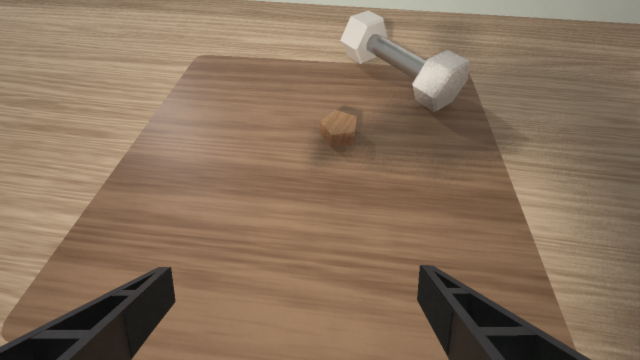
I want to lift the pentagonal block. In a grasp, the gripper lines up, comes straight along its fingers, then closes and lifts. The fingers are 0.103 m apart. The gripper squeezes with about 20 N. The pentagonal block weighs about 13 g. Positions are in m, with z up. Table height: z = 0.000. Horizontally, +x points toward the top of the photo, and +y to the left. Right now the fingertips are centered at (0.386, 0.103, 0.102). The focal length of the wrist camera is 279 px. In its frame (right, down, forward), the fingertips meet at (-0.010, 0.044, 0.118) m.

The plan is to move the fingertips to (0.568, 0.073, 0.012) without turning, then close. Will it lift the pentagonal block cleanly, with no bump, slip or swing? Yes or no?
Yes

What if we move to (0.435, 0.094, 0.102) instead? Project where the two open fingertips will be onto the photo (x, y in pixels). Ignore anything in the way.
(220, 189) and (415, 188)

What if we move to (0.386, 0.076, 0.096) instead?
(240, 288) and (476, 287)

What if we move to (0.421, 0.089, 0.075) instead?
(236, 236) and (416, 235)

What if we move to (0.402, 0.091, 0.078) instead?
(226, 266) and (422, 265)
